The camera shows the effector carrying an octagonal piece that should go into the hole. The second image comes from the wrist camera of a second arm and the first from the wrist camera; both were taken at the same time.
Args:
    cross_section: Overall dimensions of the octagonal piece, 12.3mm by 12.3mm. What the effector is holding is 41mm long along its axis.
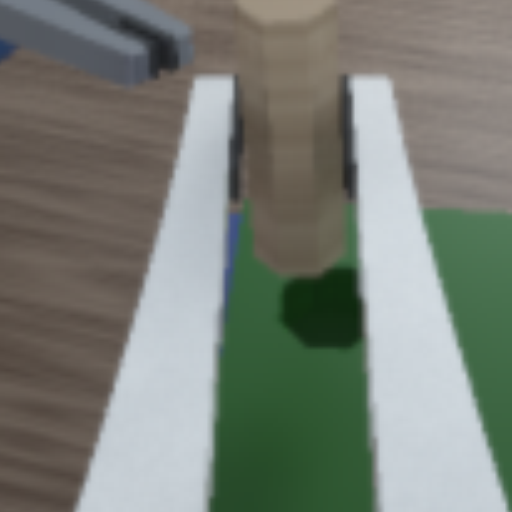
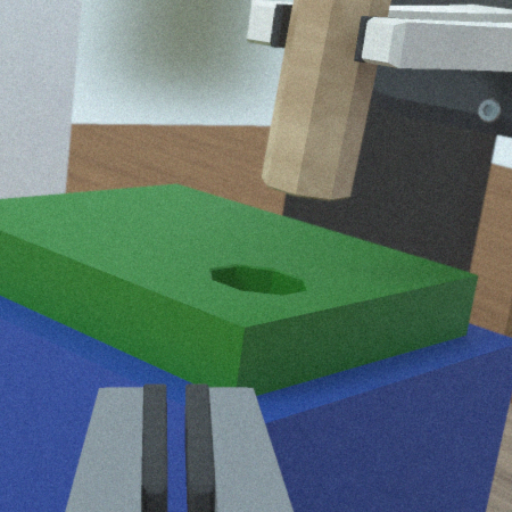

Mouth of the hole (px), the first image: [329, 305]
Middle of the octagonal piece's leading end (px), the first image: [300, 242]
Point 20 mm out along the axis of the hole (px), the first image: [332, 200]
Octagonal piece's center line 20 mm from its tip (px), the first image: [293, 128]
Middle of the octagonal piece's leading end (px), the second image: [304, 188]
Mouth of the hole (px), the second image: [258, 279]
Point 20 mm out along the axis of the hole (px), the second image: [277, 147]
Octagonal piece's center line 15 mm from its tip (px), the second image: [325, 85]
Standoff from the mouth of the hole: 14.6 mm
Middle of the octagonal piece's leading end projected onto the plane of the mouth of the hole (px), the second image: [290, 284]
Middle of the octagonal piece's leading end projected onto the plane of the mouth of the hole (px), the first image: [300, 317]

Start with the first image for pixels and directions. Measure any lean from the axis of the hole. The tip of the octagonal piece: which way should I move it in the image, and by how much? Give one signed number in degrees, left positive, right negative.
3°

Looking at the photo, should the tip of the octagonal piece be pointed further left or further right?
It should be pointed further left.

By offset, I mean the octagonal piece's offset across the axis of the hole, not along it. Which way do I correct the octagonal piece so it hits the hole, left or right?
right

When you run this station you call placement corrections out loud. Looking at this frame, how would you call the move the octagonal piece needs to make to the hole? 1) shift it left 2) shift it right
2

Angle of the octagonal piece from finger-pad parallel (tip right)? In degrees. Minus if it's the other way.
3

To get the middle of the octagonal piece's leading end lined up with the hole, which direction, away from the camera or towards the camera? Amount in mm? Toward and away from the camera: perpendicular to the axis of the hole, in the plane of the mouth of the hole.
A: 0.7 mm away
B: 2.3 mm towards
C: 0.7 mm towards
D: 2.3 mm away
D

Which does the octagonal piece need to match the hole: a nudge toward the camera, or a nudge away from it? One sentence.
It needs a nudge away from the camera.

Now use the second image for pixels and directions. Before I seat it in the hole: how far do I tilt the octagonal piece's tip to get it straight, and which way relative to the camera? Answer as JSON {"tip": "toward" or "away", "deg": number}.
{"tip": "toward", "deg": 2}

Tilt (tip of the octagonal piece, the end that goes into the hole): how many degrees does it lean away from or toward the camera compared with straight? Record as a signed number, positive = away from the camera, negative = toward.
2°
